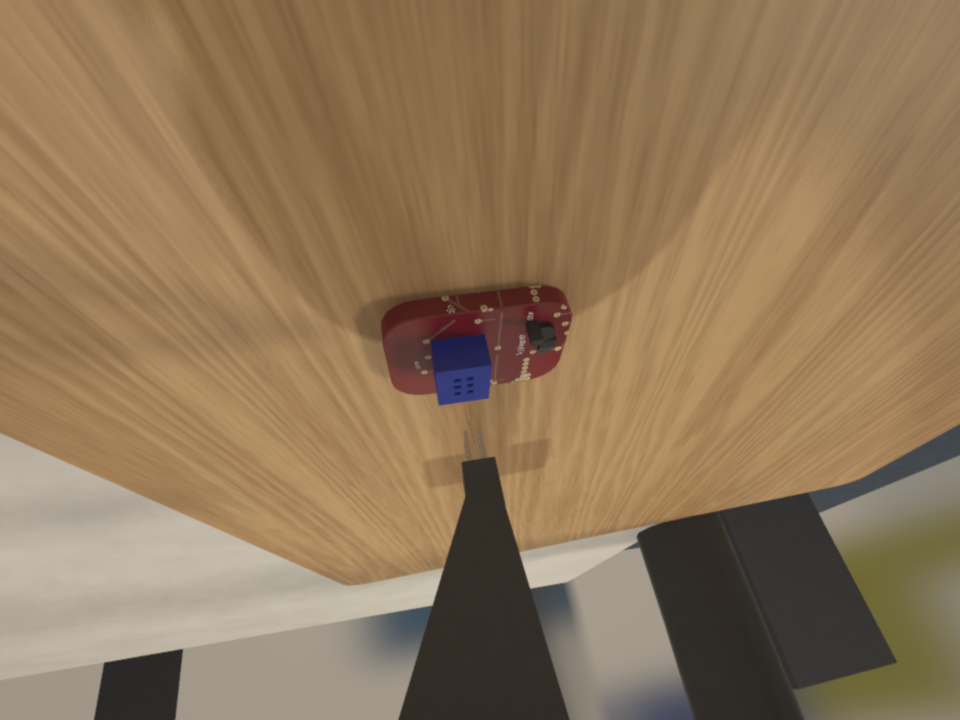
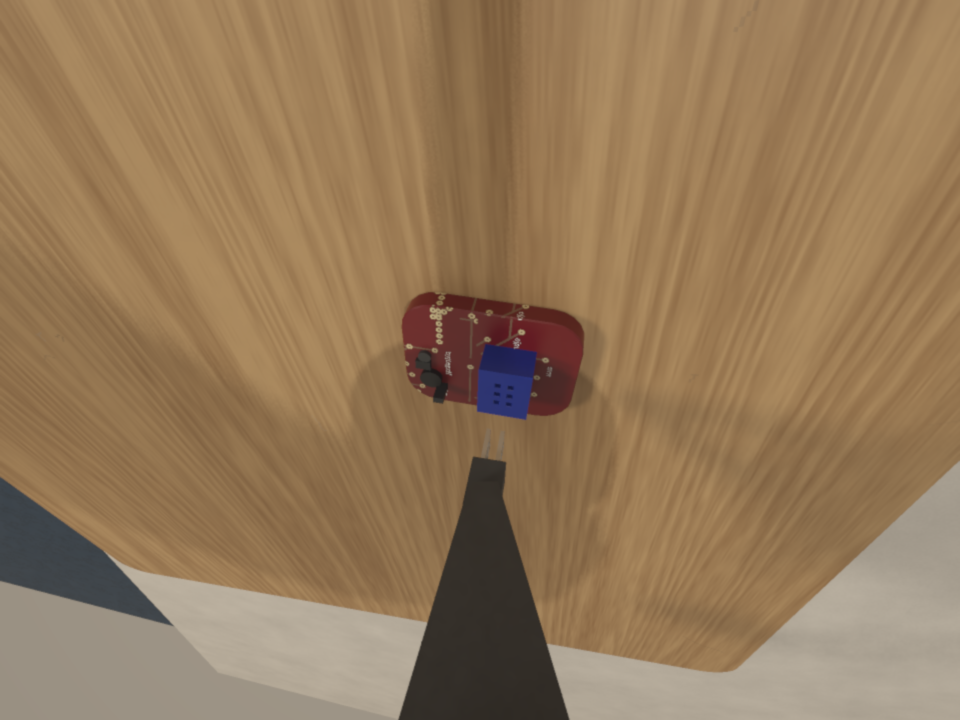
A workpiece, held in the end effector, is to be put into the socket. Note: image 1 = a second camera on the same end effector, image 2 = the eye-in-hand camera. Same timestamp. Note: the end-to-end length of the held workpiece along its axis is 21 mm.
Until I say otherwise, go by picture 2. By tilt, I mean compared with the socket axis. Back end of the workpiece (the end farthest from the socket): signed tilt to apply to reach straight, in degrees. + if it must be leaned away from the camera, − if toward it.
-6°
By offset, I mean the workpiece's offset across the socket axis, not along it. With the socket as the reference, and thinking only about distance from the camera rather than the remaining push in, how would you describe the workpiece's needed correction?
Further from the camera
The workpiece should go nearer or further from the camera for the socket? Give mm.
Further, 0.7 mm.
